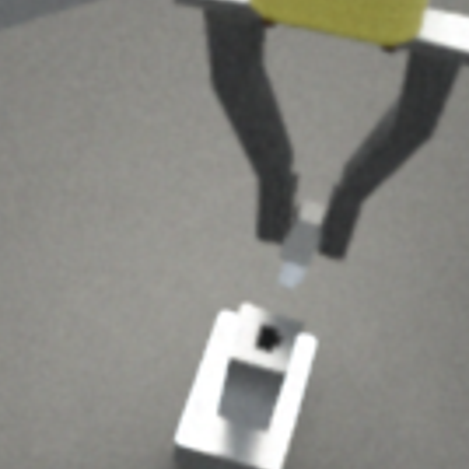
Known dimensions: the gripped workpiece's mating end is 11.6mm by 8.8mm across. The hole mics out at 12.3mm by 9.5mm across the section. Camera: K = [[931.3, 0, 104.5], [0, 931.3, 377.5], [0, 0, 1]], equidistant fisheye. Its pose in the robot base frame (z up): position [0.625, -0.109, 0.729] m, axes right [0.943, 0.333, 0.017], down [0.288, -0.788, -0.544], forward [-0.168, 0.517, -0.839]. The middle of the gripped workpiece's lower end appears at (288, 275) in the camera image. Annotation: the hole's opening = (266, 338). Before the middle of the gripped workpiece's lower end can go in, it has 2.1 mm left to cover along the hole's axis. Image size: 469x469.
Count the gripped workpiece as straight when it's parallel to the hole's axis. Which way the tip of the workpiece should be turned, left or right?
It should be turned to the right.
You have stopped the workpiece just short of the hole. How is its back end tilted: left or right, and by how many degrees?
Right, 3.6°
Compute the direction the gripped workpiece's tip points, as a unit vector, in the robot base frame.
[-0.06, 0.00, -1.00]
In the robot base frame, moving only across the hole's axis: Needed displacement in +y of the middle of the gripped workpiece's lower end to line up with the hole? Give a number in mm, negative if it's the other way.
-30.5
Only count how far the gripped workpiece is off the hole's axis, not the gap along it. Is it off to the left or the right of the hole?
right
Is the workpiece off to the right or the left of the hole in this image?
The right
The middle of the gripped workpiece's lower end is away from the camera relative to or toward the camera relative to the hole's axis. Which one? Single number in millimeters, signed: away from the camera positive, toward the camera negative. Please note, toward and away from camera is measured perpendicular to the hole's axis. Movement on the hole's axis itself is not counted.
+30.5
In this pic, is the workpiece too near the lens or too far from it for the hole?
Too far
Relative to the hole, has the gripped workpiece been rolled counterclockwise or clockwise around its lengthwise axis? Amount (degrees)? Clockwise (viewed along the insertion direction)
Can't tell exactly from this view: probably between 14.0° clockwise and 19.0° counterclockwise. A closer look or another angle would help.
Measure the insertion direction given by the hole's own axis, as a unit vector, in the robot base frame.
[0.00, 0.00, -1.00]
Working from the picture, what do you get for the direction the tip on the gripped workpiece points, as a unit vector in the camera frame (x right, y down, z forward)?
[-0.08, 0.53, 0.85]
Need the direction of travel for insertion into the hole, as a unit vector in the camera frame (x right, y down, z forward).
[-0.02, 0.54, 0.84]
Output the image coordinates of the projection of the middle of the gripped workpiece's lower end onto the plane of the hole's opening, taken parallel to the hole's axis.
(287, 278)
